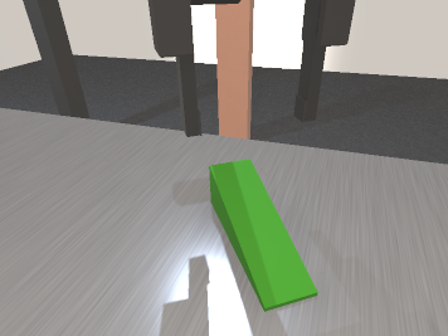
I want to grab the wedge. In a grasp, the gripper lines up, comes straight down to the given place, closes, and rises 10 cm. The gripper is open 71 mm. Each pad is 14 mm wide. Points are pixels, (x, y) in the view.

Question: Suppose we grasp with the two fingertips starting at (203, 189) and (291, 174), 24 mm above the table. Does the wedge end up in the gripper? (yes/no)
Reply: yes
